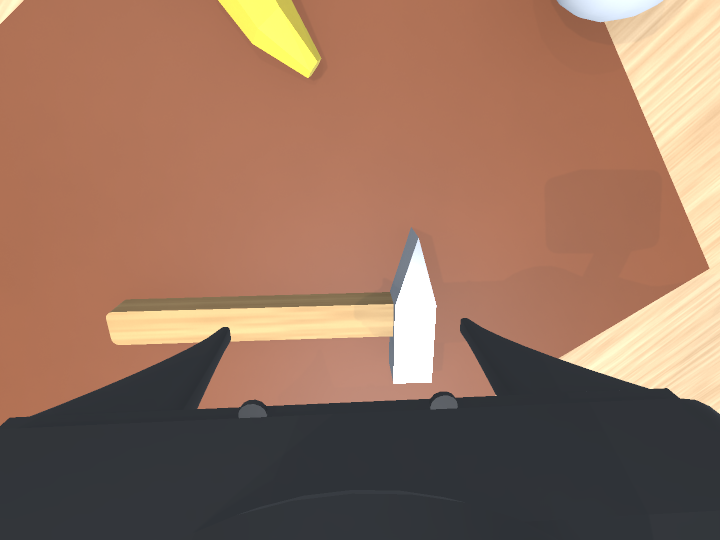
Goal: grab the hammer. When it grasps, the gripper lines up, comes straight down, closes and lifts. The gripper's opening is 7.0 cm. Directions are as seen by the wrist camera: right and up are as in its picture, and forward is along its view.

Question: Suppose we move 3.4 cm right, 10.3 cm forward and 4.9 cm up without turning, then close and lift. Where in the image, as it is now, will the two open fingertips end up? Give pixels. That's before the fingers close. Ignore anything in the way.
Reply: (351, 216) and (475, 213)

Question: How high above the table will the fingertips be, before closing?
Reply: 0.9 cm

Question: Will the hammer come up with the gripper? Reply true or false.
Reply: false

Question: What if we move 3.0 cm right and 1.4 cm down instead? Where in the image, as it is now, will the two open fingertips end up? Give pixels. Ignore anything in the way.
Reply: (331, 379) and (558, 369)

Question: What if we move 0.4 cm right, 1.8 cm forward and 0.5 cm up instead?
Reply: (257, 309) and (458, 302)
